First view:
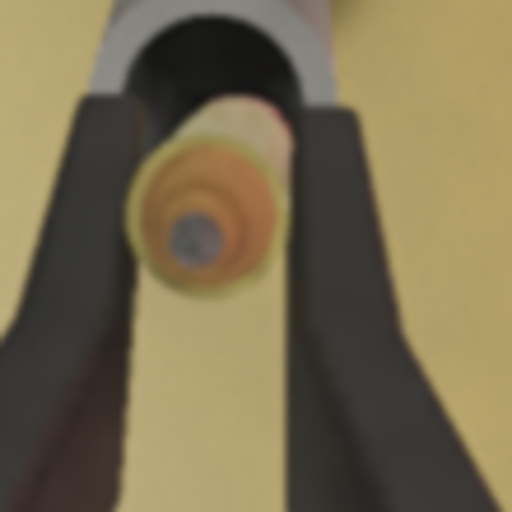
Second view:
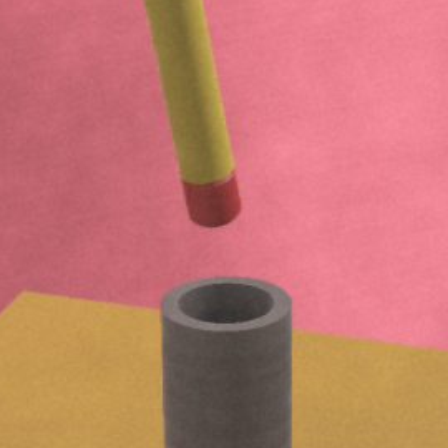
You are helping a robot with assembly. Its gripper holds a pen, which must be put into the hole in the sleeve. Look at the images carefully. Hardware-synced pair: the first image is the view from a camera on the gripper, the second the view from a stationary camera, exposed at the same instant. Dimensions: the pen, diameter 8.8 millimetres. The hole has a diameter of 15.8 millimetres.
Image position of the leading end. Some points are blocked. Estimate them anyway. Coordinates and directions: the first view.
(238, 152)

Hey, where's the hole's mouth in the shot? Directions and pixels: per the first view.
(212, 104)

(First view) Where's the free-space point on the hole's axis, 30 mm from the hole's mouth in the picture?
(202, 206)

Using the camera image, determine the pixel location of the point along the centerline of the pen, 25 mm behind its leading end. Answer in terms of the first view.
(229, 171)

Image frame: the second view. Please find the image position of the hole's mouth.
(226, 303)

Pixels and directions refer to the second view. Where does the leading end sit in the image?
(216, 216)

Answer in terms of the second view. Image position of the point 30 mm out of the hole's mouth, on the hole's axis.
(223, 129)

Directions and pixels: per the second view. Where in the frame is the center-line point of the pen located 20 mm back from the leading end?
(194, 107)

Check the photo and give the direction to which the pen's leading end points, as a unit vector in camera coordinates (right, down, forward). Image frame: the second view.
[0.16, 0.79, 0.60]

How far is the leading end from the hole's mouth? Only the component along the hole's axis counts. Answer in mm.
14.4 mm

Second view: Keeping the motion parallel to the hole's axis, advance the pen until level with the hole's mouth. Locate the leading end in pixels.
(217, 298)

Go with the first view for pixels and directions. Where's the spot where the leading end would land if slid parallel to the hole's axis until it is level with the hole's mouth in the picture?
(241, 107)

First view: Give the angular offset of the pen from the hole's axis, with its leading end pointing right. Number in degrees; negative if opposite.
1

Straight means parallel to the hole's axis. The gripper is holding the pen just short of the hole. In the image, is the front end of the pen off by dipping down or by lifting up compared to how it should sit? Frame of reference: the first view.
down

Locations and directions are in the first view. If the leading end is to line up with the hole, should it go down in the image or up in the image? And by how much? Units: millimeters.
0.2 mm up

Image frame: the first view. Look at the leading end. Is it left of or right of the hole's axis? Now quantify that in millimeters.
2.5 mm right

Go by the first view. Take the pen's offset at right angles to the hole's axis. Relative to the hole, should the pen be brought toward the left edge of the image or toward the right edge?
It should be brought toward the left edge.
